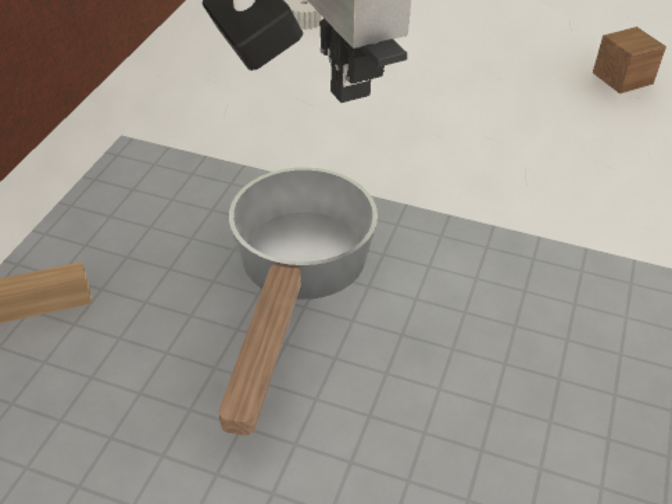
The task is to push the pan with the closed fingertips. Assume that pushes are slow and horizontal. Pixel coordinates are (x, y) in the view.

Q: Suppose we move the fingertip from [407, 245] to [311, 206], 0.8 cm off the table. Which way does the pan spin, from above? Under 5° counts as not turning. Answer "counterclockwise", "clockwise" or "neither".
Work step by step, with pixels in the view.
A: In the view, it goes mostly left.
The center of mass is at [299, 249]. Projected to the push's height, it's at [299, 257].
The push's line passes above the center of mass.
Pushing left, above the center of mass, turns it counterclockwise.
Answer: counterclockwise
